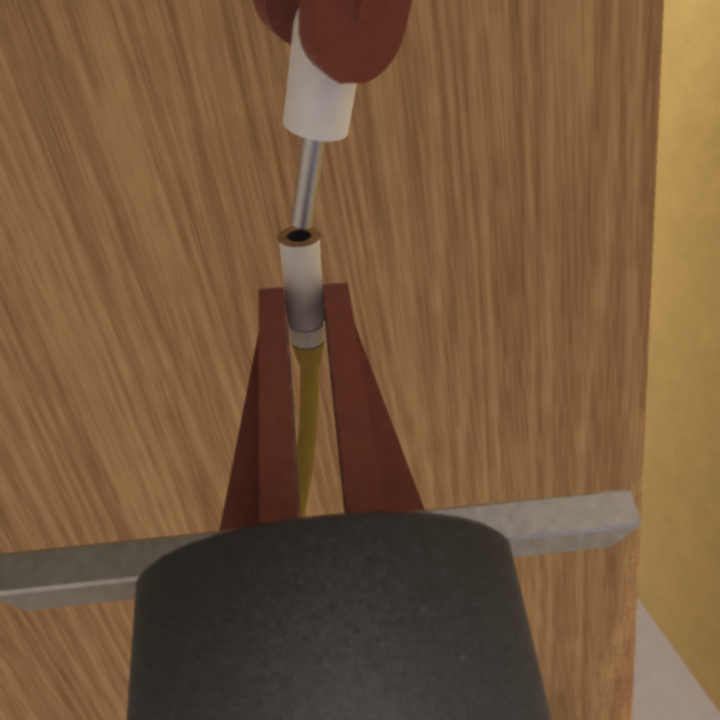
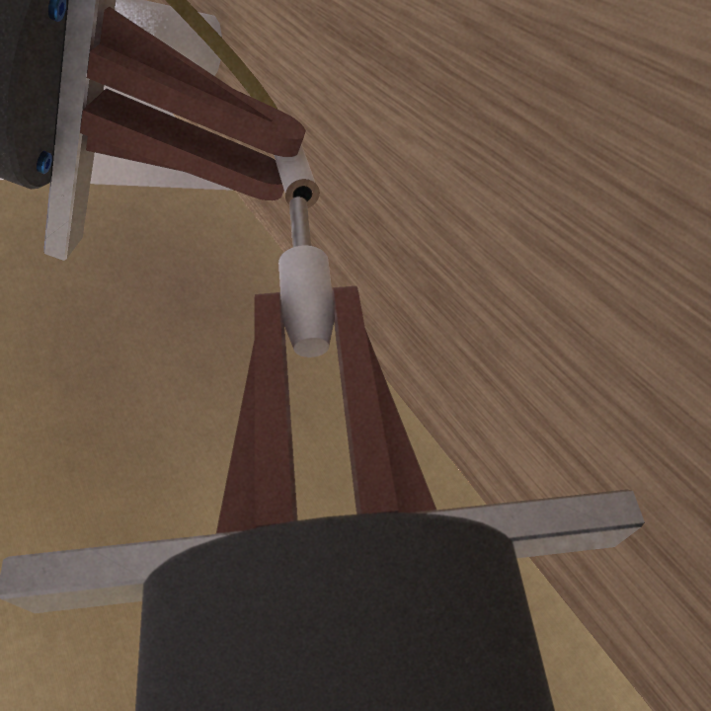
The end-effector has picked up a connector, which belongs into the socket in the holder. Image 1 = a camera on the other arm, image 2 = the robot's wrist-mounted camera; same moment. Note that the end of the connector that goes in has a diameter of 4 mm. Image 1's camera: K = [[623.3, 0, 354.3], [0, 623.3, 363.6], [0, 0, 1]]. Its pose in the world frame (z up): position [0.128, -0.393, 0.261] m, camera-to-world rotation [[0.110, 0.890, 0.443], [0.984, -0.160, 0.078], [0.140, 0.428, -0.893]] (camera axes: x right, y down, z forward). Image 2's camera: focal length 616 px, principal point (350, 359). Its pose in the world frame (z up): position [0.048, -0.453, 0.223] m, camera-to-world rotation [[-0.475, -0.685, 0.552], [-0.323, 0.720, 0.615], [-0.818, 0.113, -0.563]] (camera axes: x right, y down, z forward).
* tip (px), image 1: (301, 225)
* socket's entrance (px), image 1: (299, 236)
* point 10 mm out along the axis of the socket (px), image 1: (294, 184)
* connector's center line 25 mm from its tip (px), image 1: (322, 81)
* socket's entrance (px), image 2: (302, 194)
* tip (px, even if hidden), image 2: (298, 201)
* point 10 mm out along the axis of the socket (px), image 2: (310, 219)
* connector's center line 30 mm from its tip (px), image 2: (307, 308)
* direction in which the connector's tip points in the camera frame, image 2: [-0.11, -0.84, 0.53]
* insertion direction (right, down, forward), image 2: [-0.23, -0.73, 0.64]
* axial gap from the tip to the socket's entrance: 2.8 mm
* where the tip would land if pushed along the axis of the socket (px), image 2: (295, 195)
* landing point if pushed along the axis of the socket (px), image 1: (302, 239)
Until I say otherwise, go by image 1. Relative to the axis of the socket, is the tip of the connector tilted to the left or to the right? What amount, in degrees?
left, 11 degrees
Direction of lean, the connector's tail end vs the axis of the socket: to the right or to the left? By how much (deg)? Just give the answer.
right, 11 degrees
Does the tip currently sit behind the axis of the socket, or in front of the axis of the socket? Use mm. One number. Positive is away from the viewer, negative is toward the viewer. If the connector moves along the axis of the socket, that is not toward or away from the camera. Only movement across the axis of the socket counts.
-1.4
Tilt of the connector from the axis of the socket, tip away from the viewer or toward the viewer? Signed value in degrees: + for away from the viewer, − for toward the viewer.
3
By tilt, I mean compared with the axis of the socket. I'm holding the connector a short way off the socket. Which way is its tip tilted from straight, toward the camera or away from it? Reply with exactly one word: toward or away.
away
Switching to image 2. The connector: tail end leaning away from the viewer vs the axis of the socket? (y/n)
yes
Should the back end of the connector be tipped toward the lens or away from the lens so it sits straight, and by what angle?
Toward the lens, 8°
